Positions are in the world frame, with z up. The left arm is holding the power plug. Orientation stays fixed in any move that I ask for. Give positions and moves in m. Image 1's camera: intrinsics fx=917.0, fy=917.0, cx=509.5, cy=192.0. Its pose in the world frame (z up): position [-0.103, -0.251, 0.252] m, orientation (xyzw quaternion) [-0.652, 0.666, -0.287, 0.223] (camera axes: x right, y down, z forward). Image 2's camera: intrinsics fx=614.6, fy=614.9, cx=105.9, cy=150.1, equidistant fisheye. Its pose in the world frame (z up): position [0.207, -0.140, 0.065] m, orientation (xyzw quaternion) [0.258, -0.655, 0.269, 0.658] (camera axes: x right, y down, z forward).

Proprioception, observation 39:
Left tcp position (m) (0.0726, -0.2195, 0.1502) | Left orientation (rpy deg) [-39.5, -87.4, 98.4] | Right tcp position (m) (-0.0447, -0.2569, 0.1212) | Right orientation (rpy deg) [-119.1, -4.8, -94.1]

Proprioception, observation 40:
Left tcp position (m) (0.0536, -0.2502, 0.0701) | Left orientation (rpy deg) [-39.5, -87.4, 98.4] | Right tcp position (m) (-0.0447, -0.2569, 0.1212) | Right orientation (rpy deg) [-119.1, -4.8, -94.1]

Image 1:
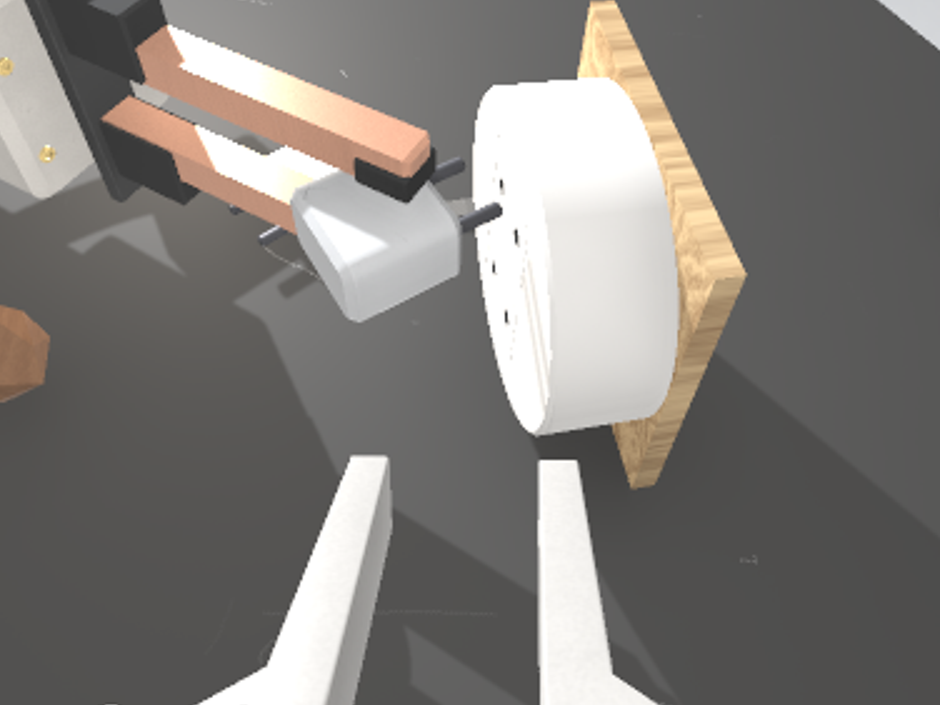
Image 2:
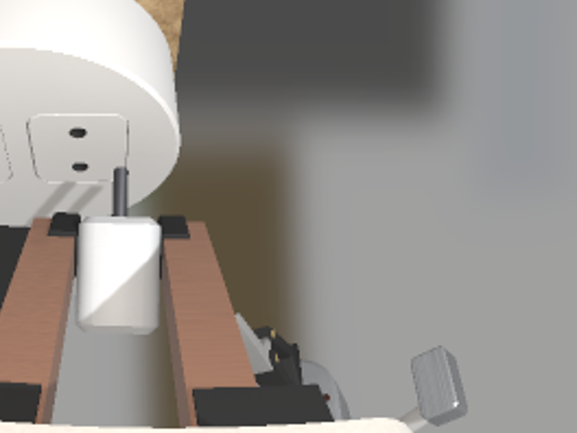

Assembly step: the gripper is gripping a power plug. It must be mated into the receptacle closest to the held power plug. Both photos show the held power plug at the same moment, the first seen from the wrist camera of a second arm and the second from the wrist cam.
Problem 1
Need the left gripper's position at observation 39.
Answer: (0.0726, -0.2195, 0.1502)
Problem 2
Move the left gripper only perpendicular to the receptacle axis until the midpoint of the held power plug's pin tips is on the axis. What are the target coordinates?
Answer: (0.0539, -0.2502, 0.0573)
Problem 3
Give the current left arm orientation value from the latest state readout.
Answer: [-39.5, -87.4, 98.4]
